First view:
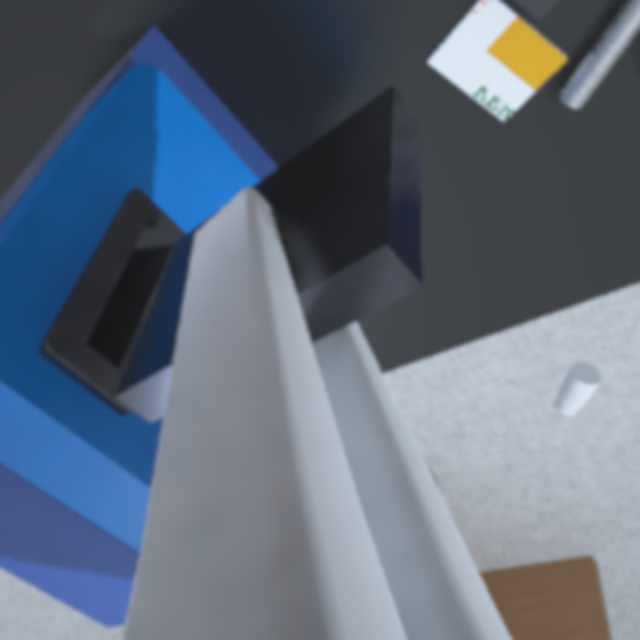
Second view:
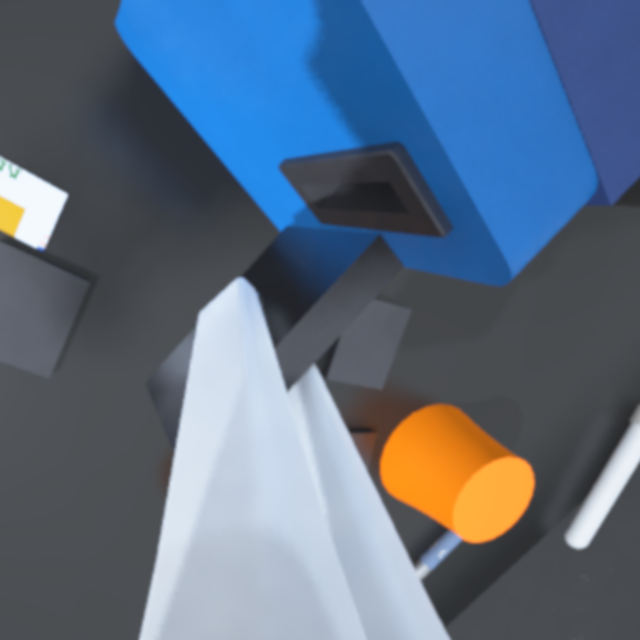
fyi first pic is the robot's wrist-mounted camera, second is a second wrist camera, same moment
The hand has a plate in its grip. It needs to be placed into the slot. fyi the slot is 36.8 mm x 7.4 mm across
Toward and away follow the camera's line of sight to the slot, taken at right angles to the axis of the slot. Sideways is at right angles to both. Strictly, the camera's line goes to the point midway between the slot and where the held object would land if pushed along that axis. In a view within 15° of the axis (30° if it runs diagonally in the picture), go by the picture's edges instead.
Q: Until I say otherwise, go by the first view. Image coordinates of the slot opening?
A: (135, 287)
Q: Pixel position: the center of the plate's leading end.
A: (164, 323)
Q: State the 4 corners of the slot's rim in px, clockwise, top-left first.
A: (149, 219), (175, 243), (118, 369), (85, 343)
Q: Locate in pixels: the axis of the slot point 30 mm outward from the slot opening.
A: (251, 209)
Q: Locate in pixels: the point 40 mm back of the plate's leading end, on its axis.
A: (366, 197)
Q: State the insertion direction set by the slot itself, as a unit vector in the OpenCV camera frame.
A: [-0.72, 0.37, 0.59]
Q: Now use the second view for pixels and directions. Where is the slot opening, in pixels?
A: (347, 197)
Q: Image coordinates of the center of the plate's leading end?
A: (336, 241)
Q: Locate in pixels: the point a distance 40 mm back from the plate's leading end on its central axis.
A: (191, 401)
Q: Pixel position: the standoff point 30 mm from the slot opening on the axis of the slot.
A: (250, 302)
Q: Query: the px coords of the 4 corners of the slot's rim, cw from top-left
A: (300, 185), (389, 181), (409, 213), (318, 208)
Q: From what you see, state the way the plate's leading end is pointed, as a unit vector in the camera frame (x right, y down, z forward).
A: [0.67, -0.73, -0.07]
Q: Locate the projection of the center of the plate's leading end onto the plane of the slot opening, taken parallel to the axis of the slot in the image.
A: (385, 189)
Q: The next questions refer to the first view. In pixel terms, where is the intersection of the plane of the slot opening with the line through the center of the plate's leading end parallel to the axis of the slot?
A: (116, 352)
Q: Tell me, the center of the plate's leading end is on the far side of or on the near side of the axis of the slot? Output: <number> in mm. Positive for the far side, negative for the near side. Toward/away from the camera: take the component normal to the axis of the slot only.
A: -13.7
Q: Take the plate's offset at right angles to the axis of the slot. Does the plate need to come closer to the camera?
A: No.
